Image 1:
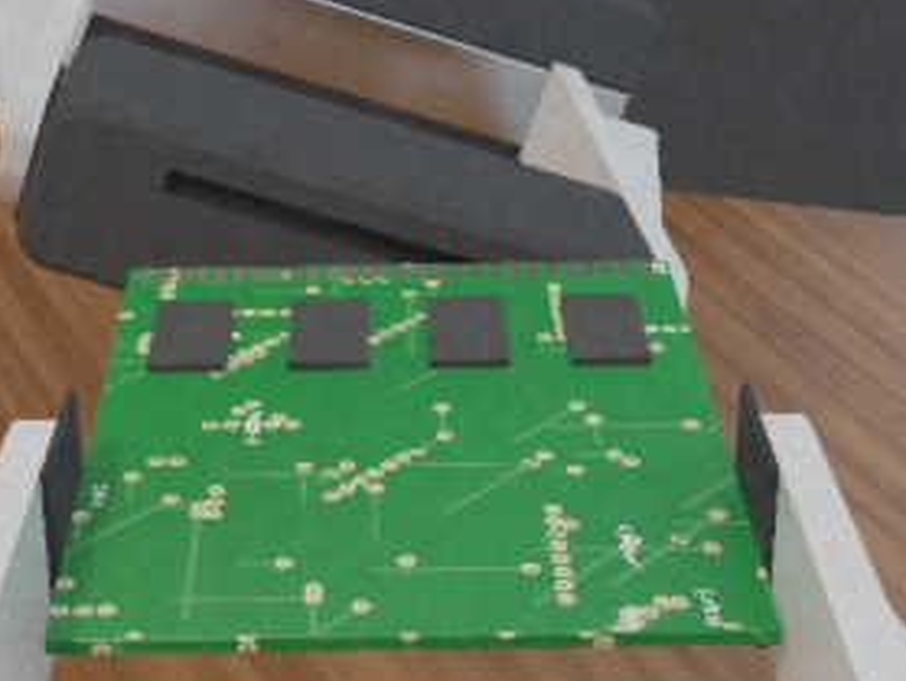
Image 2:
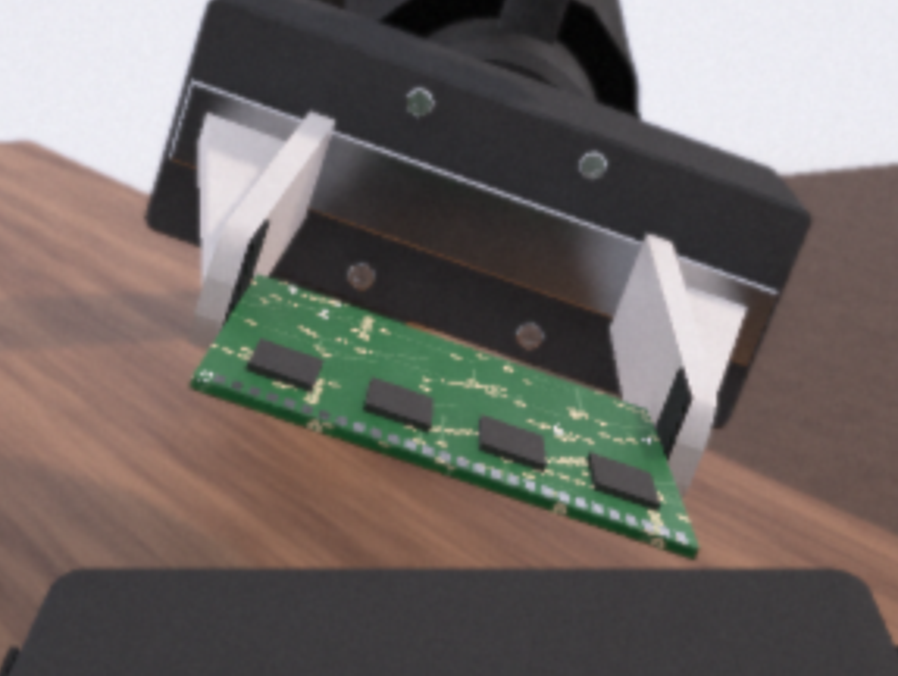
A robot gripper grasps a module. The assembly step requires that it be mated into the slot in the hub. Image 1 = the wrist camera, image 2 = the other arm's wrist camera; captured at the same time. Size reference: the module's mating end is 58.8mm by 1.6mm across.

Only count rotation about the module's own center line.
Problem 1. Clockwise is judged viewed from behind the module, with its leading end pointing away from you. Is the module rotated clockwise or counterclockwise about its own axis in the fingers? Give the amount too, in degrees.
clockwise, 0.1°
